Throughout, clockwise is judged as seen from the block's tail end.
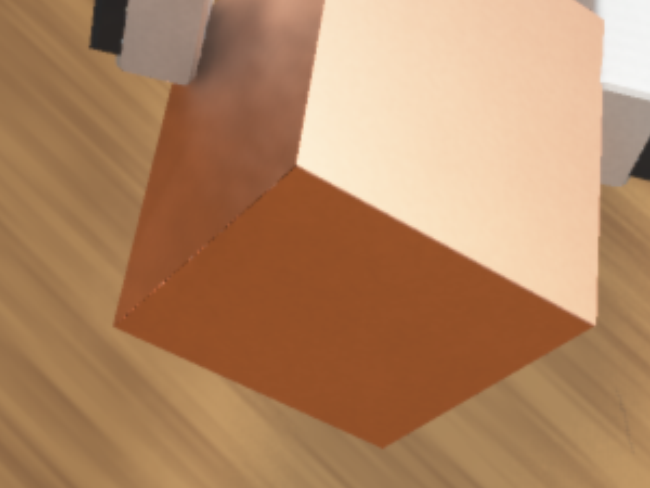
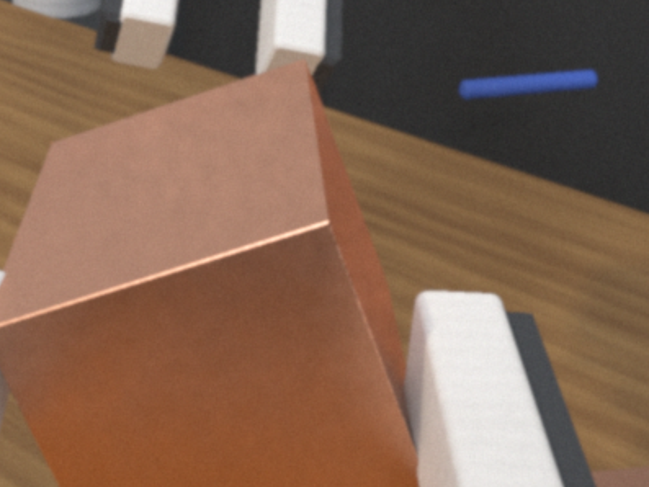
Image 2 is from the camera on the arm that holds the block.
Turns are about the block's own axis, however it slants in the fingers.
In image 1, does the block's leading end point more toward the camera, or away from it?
Toward
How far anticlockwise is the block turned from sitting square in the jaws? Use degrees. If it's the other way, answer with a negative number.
23
